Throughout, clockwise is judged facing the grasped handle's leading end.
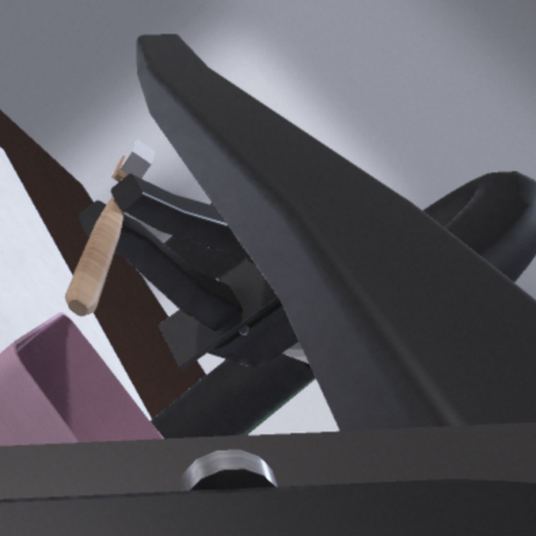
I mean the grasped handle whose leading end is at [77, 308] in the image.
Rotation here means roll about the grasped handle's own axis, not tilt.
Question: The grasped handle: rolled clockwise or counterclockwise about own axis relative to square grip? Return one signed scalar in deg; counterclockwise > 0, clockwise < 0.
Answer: +15
